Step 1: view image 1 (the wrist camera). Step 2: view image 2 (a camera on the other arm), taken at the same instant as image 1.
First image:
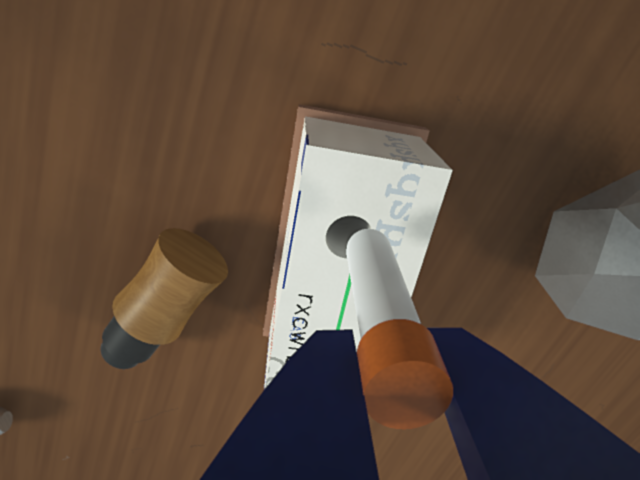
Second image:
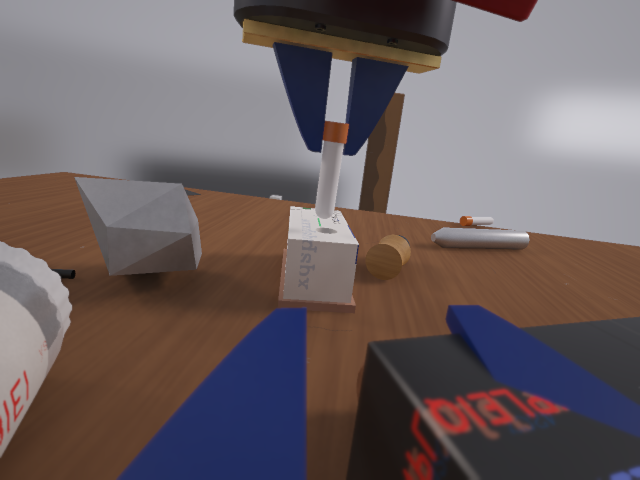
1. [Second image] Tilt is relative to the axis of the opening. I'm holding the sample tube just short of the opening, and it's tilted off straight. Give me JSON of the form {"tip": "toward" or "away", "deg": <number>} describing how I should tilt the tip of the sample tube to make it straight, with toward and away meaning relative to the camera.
{"tip": "toward", "deg": 2}

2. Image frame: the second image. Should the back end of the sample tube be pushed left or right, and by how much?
Left, 2°

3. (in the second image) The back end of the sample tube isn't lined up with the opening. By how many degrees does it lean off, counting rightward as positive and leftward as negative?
+2°

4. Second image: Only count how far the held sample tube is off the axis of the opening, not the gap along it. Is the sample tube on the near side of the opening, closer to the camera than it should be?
Yes
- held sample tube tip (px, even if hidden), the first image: [366, 241]
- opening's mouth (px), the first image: [349, 237]
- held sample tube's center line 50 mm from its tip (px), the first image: [405, 386]
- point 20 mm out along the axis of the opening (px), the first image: [358, 277]
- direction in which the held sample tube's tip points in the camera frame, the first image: [-0.03, -0.42, 0.91]
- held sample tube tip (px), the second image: [323, 218]
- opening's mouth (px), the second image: [326, 230]
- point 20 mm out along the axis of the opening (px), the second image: [330, 196]
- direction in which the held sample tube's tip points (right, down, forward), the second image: [-0.14, 0.95, 0.29]
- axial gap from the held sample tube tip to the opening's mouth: 7.7 mm
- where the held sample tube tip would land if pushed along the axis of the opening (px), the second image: [321, 231]
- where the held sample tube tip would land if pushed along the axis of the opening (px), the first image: [362, 228]
